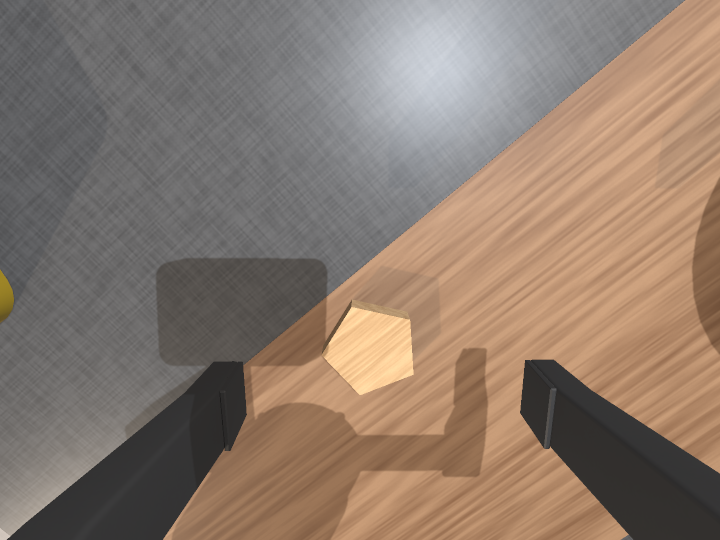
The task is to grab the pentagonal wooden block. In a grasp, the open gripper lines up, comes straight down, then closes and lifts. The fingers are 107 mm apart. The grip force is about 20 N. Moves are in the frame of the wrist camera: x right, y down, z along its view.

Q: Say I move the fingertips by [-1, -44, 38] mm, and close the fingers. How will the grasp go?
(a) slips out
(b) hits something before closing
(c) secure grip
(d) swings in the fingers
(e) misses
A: e
